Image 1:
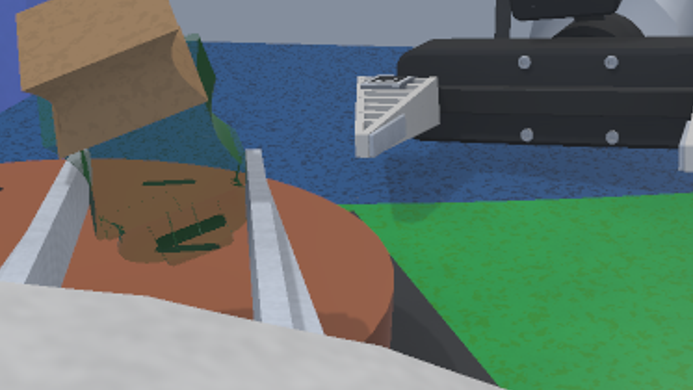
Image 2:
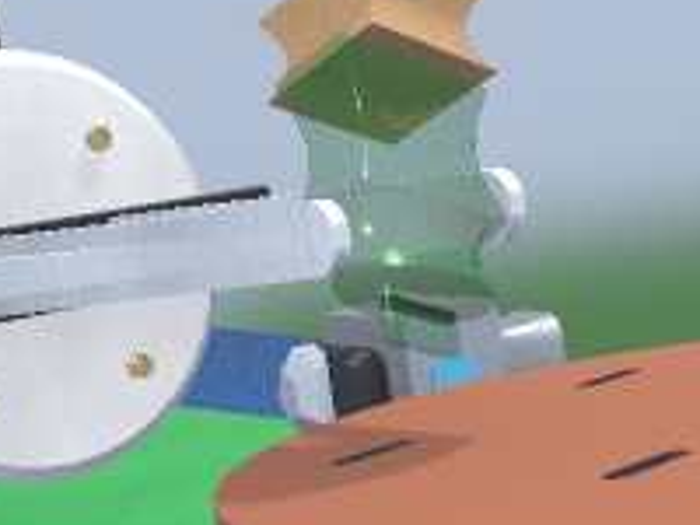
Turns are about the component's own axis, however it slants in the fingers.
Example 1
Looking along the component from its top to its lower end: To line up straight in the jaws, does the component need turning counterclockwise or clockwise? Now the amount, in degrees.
Clockwise, 13.5°
